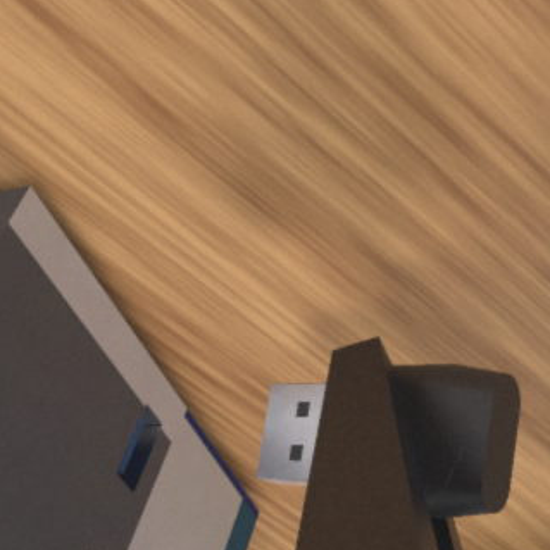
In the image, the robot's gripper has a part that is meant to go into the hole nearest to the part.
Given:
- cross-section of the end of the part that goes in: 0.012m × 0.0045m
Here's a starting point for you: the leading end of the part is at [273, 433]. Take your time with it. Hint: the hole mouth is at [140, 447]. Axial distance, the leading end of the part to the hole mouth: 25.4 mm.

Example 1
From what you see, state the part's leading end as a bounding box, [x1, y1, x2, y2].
[254, 381, 291, 484]
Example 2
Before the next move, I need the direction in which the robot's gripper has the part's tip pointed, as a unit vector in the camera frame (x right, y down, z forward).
[-0.79, -0.04, 0.61]
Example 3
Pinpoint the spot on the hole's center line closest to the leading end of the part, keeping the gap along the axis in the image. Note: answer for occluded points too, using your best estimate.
[301, 440]
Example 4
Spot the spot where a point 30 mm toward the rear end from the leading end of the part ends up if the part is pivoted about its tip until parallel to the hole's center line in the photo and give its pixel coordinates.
[511, 422]
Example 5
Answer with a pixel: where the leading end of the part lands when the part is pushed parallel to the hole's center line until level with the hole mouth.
[107, 441]
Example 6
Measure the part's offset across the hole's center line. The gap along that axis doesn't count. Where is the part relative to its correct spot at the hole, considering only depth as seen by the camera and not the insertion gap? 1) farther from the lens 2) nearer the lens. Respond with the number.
2
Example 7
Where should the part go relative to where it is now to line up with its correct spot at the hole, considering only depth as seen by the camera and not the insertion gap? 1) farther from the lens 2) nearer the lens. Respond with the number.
1
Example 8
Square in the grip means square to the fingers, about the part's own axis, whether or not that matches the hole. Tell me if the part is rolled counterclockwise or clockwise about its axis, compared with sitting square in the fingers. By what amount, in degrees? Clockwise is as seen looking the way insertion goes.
Counterclockwise, 27 degrees
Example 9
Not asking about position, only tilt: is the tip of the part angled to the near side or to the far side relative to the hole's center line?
Far side
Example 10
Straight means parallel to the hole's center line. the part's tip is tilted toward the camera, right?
no
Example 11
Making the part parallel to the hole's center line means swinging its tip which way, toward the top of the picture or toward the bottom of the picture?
Down
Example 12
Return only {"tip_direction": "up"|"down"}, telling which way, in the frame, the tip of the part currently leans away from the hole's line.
{"tip_direction": "up"}
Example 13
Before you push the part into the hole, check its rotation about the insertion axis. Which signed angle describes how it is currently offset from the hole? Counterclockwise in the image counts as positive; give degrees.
+26°
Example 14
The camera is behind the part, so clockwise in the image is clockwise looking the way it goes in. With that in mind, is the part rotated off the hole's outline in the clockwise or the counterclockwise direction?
It's rotated off in the counterclockwise direction.
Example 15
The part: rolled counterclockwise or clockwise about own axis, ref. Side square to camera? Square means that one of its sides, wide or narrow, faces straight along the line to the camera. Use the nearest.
Clockwise
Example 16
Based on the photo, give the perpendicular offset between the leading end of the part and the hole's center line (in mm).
7.5 mm
